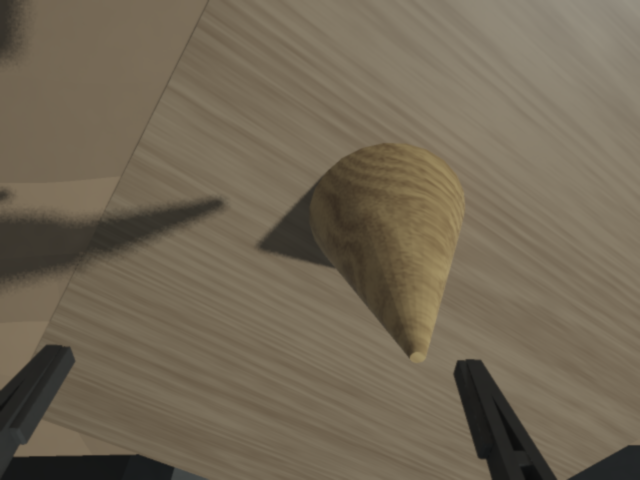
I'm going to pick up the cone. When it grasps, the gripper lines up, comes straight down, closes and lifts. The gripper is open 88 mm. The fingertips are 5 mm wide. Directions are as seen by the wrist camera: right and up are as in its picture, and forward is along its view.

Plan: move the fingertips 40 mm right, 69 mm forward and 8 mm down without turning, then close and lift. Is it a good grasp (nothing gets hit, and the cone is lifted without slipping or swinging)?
No.

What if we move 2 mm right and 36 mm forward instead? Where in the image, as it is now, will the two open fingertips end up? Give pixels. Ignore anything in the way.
(142, 324) and (426, 334)

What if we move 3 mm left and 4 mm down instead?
(62, 371) and (442, 384)

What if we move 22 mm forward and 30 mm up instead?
(116, 224) and (431, 236)

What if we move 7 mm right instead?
(103, 352) and (483, 366)

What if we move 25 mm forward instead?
(120, 331) and (429, 342)

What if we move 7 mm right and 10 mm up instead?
(103, 307) and (483, 321)

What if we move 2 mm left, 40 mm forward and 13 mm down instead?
(136, 361) and (413, 371)
